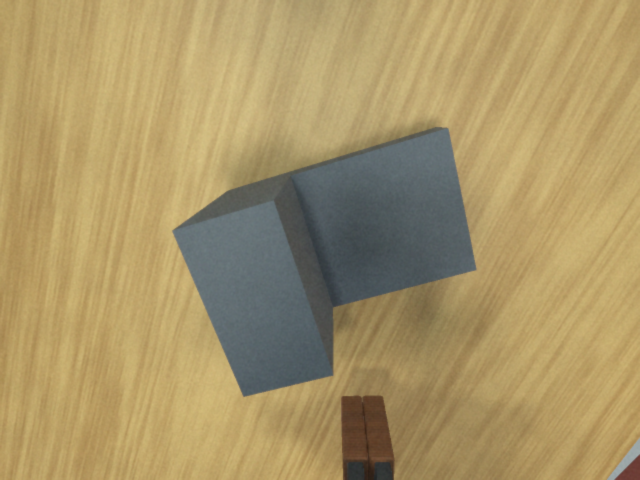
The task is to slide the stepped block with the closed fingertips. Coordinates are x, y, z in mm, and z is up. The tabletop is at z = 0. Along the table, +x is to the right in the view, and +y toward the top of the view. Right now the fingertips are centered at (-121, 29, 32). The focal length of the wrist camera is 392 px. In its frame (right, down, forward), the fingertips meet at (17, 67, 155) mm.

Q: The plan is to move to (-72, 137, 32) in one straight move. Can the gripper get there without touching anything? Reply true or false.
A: true

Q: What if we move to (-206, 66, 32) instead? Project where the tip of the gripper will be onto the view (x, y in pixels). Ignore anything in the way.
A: (136, 321)
